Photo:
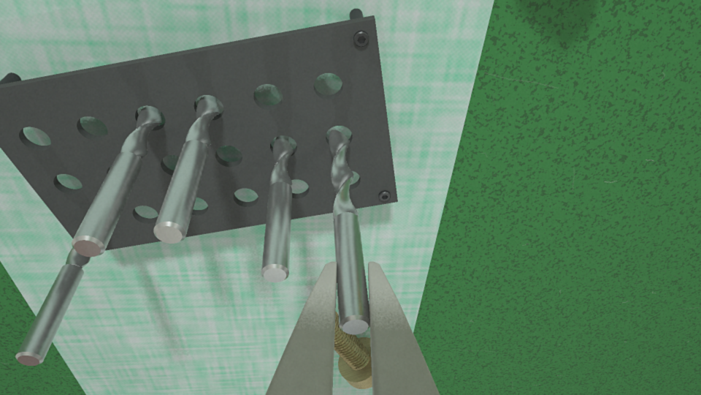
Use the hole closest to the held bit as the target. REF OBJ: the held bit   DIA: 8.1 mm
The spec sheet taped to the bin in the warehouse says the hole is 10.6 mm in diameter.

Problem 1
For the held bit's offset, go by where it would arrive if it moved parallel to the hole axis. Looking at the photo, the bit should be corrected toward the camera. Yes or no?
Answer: No
